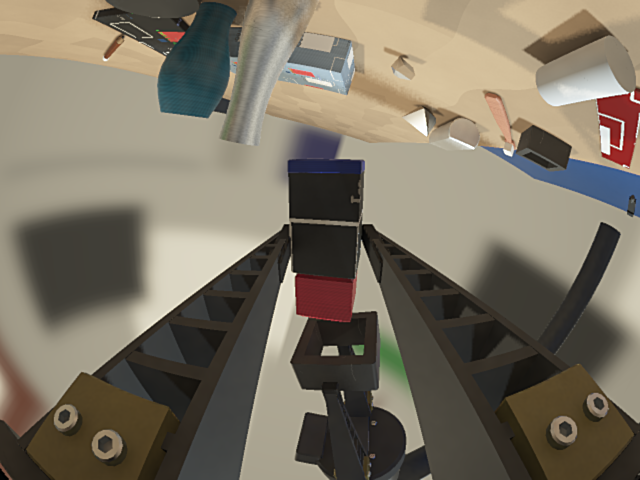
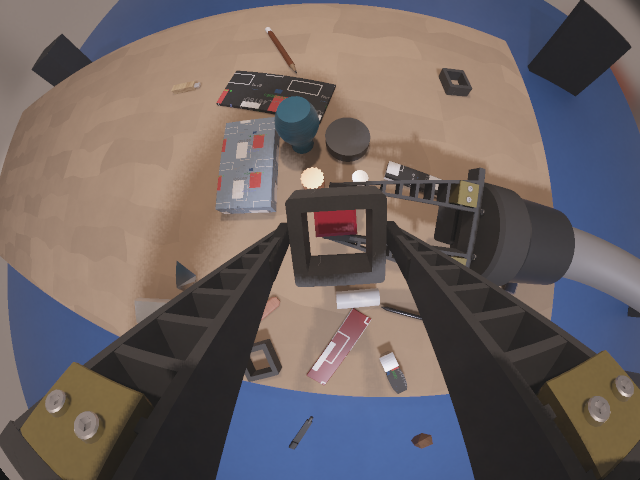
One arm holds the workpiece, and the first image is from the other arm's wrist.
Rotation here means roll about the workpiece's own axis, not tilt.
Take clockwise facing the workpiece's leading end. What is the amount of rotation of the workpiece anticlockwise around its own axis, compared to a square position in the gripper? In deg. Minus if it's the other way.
-2
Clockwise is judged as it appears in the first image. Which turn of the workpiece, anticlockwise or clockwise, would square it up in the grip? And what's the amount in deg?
anticlockwise, 2°
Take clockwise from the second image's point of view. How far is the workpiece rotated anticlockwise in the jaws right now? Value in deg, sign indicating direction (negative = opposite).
2
